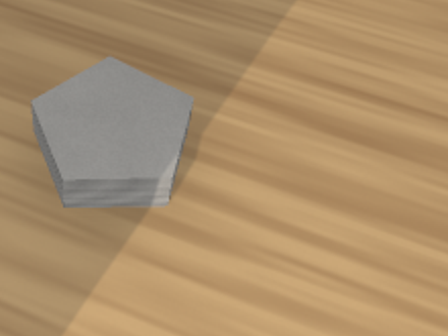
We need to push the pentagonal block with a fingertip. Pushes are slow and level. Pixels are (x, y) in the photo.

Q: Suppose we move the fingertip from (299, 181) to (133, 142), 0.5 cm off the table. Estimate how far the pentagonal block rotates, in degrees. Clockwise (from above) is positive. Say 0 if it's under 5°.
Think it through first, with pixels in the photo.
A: In the photo, it goes mostly left.
The center of mass is at (113, 135).
The push's line passes through the center of mass.
Pushing left, through the center of mass, slides it with almost no turn.
Answer: 0
